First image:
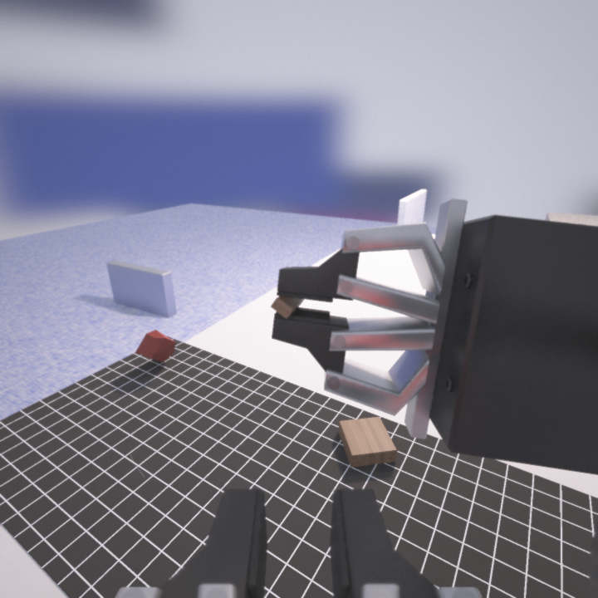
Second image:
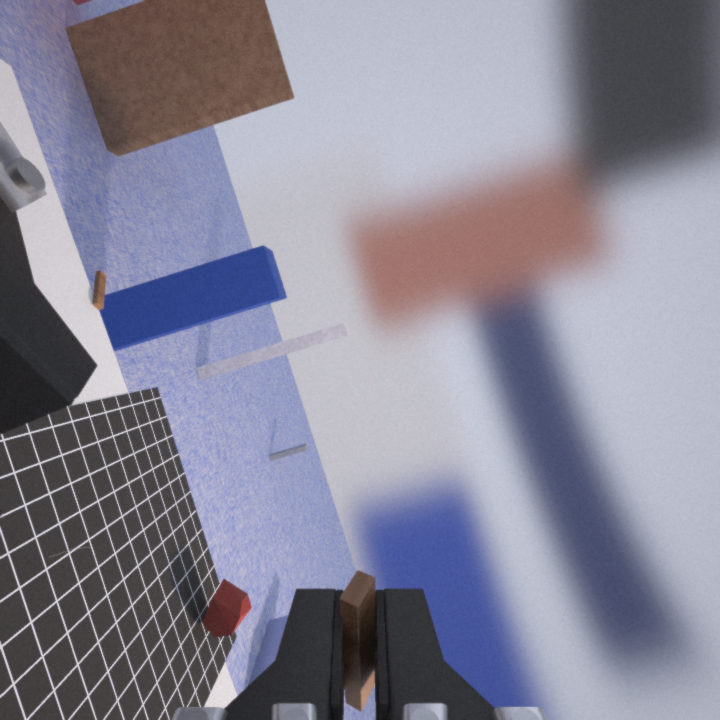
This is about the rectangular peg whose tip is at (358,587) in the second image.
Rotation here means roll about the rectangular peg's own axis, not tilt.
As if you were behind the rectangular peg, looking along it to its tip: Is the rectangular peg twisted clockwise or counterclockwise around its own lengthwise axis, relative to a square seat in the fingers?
counterclockwise
